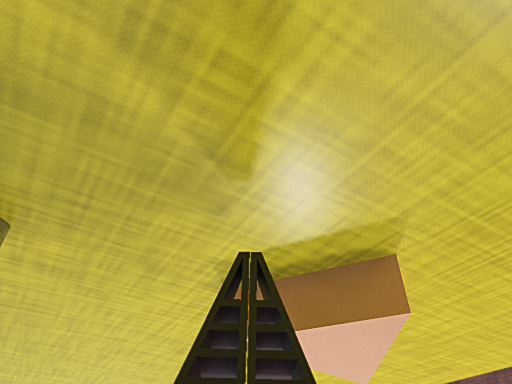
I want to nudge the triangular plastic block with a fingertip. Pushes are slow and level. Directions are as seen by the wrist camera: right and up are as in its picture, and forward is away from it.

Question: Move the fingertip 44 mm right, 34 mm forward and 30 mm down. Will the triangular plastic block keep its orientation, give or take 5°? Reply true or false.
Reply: false

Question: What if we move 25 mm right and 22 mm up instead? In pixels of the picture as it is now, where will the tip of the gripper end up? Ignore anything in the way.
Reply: [329, 191]

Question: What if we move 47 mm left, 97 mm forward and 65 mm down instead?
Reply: [169, 345]

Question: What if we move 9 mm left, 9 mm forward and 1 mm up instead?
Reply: [224, 253]

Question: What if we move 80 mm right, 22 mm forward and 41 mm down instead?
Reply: [467, 360]

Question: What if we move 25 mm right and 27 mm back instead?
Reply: [351, 282]
